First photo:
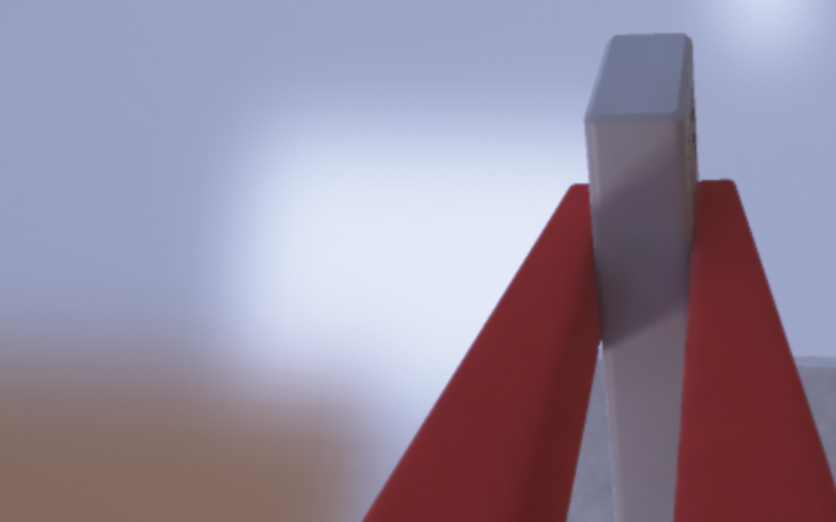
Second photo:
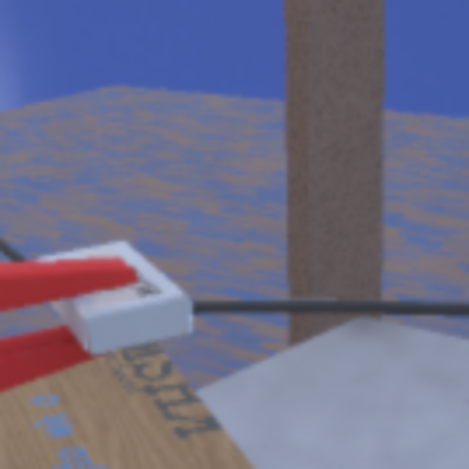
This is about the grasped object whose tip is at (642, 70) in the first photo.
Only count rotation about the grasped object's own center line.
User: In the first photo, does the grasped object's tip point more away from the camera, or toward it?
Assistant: toward

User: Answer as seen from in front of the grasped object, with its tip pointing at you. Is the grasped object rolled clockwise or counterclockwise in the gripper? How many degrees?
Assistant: 0°
